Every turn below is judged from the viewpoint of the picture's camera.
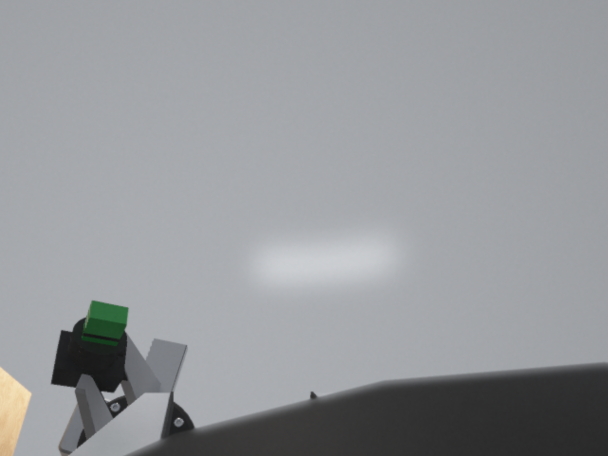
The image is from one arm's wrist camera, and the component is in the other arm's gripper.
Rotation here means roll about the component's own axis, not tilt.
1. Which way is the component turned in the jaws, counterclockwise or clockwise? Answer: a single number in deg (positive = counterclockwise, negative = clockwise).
+14
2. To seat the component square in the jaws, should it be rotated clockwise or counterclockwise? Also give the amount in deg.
clockwise, 14 degrees
